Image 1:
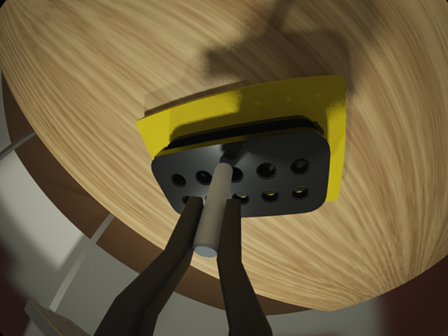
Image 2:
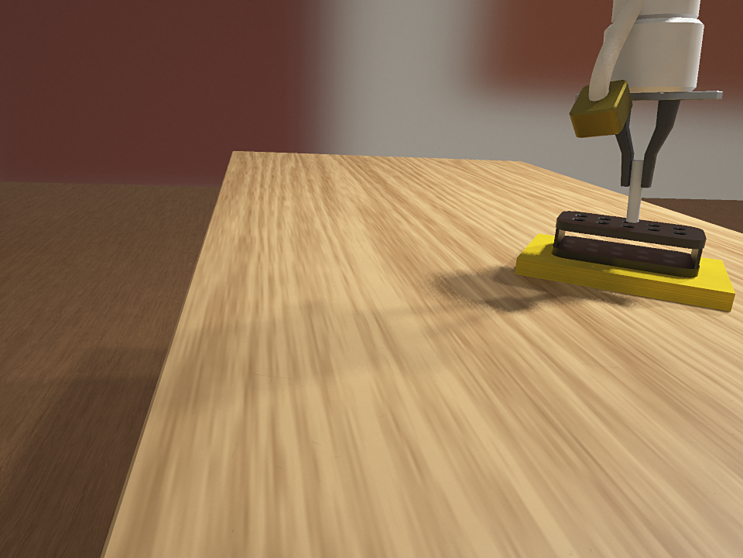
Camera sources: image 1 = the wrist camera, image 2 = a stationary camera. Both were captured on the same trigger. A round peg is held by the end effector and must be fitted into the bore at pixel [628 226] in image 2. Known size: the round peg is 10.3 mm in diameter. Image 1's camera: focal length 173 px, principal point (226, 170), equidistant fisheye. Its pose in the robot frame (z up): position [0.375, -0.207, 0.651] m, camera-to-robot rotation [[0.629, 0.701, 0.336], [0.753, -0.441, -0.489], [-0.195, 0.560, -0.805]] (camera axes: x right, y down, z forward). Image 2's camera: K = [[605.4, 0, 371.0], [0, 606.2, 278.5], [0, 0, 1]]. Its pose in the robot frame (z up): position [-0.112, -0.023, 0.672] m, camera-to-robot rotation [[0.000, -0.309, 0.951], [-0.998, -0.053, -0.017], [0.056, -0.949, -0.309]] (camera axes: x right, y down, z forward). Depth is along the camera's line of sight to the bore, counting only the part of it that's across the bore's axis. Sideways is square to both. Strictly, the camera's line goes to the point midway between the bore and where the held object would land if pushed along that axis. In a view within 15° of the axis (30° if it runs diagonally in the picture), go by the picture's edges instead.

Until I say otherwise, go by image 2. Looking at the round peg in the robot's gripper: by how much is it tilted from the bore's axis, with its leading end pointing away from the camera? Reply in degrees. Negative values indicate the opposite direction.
-0.9
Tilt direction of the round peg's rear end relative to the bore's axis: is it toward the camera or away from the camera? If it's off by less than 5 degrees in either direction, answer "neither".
neither
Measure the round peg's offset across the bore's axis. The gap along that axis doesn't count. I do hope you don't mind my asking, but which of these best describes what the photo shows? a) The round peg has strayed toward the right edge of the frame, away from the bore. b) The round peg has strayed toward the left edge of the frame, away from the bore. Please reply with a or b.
a
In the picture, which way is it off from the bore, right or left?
right
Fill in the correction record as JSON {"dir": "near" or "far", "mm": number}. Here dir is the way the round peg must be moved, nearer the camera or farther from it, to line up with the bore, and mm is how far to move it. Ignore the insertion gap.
{"dir": "far", "mm": 8.4}
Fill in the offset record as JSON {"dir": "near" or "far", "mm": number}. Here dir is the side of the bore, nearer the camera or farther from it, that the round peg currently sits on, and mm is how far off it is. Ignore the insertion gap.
{"dir": "near", "mm": 8.4}
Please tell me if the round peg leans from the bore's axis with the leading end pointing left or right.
right
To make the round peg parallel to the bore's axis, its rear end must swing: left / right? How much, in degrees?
right, 4.4 degrees
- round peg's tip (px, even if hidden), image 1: (224, 169)
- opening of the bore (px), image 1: (233, 175)
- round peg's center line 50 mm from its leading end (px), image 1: (207, 243)
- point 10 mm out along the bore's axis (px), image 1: (230, 184)
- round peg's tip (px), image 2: (632, 222)
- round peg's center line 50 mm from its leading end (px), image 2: (638, 164)
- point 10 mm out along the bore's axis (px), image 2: (630, 215)
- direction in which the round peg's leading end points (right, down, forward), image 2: [0.01, 0.96, 0.27]
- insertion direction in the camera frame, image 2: [-0.06, 0.95, 0.31]
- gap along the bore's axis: 5.5 mm
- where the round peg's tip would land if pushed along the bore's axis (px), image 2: (631, 228)
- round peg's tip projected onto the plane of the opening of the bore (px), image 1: (225, 164)
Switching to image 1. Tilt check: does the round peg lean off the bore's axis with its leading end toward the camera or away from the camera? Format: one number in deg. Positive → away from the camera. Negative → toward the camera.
1.4
